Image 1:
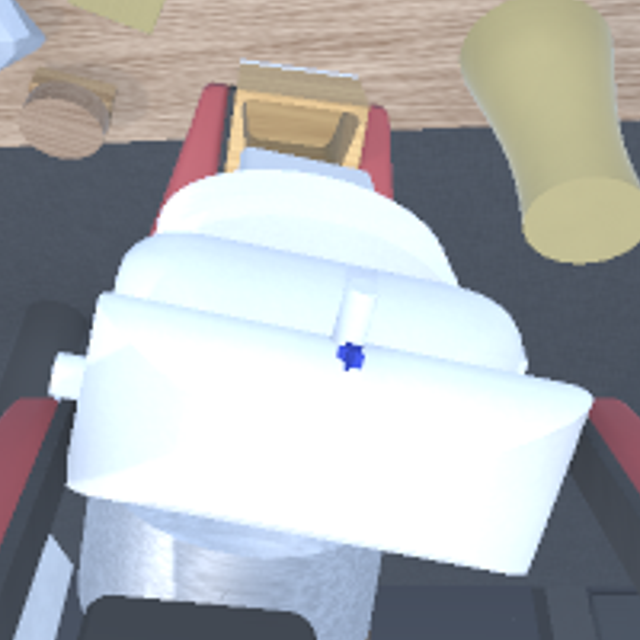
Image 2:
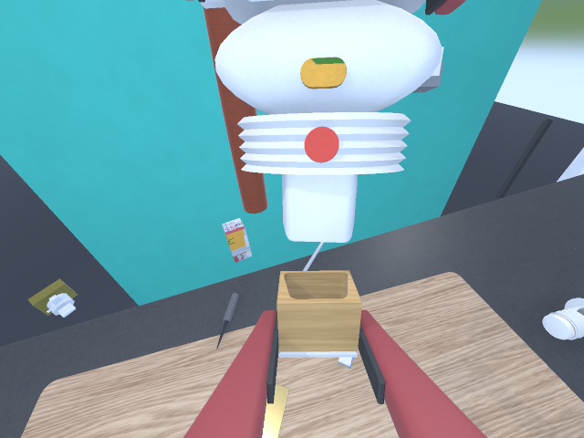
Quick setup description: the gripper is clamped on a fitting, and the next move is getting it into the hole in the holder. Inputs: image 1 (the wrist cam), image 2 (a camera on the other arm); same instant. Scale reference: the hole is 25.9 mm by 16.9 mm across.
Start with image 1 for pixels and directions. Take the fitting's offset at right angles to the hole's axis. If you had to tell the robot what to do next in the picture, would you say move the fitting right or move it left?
I'd say move it right.
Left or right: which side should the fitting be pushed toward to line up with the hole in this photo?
right
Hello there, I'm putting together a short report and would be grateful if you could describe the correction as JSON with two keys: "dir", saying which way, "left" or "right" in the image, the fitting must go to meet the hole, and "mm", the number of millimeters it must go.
{"dir": "right", "mm": 0.7}
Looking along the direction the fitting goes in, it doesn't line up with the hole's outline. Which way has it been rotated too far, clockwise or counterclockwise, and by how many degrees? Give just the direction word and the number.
clockwise 4.7
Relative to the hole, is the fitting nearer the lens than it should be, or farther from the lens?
Farther
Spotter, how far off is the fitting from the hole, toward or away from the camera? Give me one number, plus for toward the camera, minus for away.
-2.4 mm
